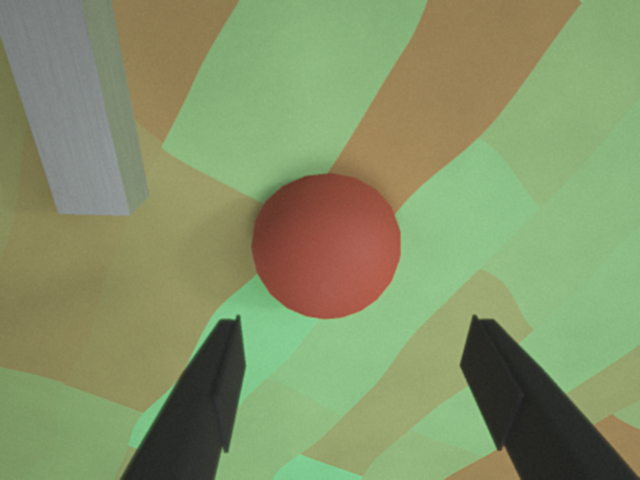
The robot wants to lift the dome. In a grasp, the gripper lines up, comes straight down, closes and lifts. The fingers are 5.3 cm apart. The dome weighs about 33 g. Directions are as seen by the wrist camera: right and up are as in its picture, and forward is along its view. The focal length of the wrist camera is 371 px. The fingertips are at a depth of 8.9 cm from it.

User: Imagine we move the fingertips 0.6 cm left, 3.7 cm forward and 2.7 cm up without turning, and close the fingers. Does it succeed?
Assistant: No.

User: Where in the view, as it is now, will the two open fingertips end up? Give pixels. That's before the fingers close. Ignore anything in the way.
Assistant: (248, 230) and (404, 231)

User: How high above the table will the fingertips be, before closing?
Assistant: 1.9 cm
